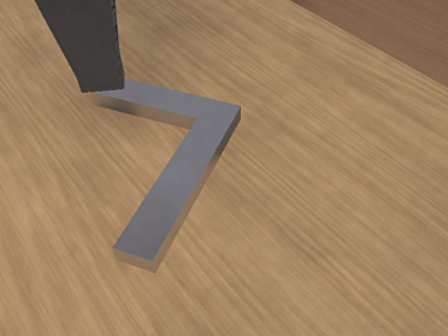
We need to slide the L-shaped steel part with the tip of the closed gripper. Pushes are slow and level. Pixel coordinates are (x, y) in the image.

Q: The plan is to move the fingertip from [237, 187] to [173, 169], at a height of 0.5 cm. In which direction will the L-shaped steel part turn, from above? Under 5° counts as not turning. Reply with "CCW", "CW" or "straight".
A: CW
